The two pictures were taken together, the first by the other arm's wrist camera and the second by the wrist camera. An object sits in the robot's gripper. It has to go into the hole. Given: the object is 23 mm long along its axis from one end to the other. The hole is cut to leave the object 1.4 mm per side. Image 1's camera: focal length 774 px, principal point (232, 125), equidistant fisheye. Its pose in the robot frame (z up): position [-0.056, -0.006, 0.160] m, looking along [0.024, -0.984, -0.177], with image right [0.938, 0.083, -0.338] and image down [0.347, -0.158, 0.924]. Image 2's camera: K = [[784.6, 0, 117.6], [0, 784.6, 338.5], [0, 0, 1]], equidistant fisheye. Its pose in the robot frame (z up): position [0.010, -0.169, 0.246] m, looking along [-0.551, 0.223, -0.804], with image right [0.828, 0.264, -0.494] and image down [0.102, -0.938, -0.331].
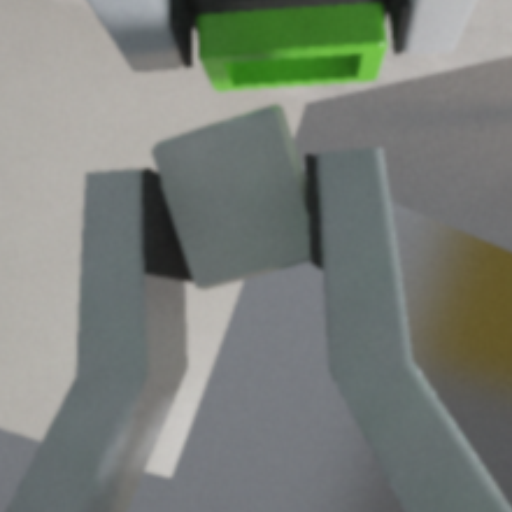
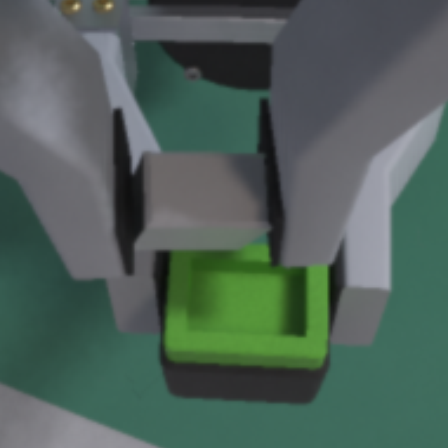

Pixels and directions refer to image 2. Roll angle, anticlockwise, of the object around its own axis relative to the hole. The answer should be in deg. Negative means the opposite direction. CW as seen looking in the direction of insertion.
6.6
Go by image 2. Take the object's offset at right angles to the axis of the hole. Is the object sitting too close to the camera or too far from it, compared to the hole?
Too far
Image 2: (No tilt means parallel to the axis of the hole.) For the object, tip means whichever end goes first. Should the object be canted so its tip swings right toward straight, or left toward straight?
Right
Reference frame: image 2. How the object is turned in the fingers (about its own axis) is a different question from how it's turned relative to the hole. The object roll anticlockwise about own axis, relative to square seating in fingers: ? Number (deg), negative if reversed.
-1.7
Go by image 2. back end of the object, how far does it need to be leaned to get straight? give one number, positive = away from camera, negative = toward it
+16.5°
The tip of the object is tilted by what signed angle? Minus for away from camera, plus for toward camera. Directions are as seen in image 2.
-16.5°
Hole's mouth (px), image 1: (294, 70)
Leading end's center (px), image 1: (217, 122)
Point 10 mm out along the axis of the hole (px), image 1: (298, 131)
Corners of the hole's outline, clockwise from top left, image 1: (223, 62), (363, 53), (357, 77), (232, 86)
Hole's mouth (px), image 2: (247, 296)
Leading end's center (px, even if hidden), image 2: (182, 218)
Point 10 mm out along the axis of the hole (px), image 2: (249, 274)
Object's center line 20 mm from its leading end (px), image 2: (205, 192)
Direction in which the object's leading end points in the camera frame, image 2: [-0.09, 0.04, 1.00]
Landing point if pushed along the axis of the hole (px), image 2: (185, 243)
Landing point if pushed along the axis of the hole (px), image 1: (214, 57)
